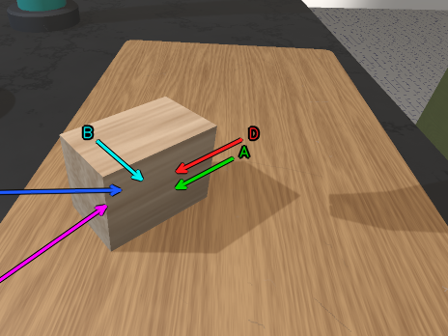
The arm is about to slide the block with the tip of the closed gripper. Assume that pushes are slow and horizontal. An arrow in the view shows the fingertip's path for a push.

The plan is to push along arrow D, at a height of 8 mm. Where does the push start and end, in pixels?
From (240, 139) to (177, 171)

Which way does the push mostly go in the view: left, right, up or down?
left

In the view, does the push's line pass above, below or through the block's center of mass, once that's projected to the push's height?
Through it

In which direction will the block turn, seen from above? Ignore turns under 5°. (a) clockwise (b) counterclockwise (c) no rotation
c
